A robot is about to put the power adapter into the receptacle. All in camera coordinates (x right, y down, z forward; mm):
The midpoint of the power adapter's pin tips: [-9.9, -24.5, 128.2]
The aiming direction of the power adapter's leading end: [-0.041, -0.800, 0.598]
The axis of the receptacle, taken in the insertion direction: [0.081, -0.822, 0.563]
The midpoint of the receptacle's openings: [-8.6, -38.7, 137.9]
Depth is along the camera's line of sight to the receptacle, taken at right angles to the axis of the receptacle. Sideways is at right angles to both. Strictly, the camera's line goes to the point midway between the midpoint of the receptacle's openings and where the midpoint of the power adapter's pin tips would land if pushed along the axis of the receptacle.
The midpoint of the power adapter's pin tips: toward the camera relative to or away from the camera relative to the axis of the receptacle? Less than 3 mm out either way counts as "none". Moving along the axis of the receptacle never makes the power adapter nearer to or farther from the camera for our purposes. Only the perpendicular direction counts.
none

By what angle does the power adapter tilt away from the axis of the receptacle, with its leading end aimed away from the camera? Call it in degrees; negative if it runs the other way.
+3.7

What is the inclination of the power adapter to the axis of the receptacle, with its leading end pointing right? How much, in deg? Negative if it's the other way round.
-6.4
